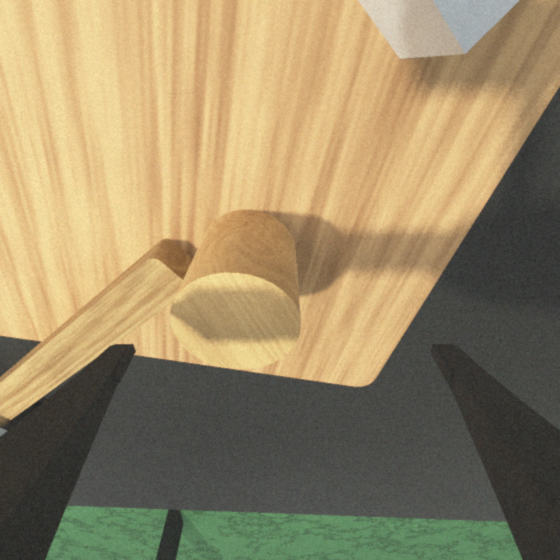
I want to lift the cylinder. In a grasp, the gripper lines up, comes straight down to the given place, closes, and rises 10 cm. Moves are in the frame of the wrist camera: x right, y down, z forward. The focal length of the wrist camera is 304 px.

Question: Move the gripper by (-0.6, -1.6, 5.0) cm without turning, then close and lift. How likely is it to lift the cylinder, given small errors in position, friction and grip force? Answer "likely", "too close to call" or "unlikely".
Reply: likely

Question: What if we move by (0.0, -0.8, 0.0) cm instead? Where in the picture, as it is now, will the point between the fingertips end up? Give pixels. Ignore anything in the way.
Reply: (282, 325)

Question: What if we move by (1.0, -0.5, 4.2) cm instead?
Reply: (301, 318)
